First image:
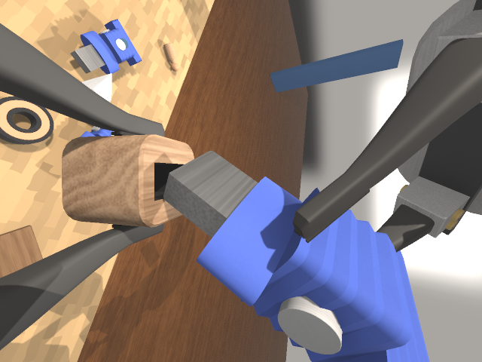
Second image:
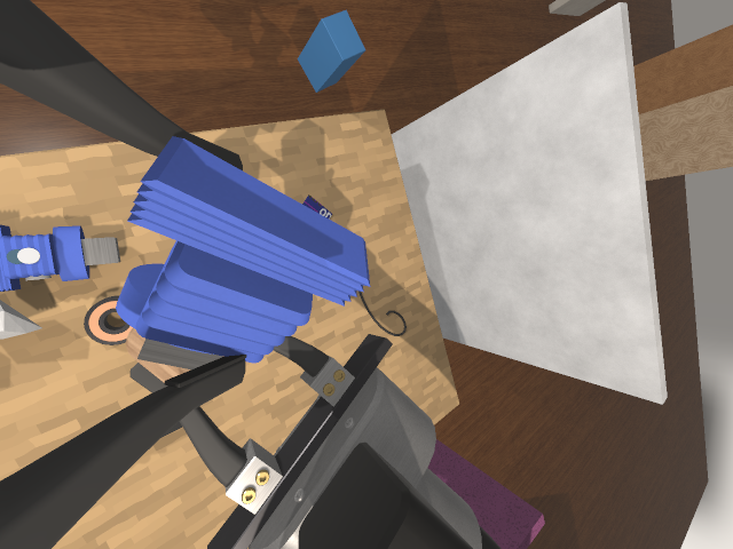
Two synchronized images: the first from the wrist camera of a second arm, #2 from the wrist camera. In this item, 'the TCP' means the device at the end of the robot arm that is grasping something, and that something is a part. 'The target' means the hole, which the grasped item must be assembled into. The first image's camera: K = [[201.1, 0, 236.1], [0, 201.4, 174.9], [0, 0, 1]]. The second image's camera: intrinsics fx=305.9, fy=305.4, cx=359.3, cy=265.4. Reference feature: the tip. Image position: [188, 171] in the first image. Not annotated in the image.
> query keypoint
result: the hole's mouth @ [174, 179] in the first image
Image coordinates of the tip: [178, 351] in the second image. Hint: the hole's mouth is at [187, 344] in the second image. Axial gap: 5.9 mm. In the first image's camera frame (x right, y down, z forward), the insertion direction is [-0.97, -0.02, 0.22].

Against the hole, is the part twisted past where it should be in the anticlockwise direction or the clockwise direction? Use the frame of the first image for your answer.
anticlockwise

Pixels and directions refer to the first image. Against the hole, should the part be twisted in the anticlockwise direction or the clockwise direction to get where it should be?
clockwise

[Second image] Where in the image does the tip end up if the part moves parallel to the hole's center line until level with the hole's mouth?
[181, 350]

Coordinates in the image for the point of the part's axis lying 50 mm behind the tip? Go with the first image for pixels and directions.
[304, 259]

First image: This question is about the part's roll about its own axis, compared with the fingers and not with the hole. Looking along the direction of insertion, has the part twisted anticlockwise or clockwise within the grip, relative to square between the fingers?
clockwise

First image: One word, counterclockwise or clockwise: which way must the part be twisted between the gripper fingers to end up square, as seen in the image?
counterclockwise

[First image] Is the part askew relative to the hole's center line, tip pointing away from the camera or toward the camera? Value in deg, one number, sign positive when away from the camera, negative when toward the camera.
-1

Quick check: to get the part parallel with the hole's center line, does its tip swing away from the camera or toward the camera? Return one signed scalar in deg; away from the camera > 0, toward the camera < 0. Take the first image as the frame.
1

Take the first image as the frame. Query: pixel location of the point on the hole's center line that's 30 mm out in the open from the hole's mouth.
[252, 181]

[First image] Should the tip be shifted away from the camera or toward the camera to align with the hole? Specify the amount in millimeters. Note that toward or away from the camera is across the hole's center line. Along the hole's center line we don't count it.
away, 0.3 mm

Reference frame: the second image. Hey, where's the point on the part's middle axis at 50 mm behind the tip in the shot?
[230, 285]

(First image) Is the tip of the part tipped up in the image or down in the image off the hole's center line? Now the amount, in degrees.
up, 34 degrees

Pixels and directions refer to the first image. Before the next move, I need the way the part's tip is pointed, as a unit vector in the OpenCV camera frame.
[-0.80, -0.57, 0.18]

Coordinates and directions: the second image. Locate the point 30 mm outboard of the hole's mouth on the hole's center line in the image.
[170, 348]

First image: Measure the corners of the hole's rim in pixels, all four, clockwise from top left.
[154, 162], [188, 164], [188, 192], [154, 200]

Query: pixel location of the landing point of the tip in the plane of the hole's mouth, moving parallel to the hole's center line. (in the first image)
[173, 171]

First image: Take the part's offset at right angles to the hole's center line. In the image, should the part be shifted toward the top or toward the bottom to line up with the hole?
Toward the bottom

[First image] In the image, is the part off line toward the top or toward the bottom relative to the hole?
Toward the top

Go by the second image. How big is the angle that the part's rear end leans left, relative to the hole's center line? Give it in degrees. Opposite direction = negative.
-22
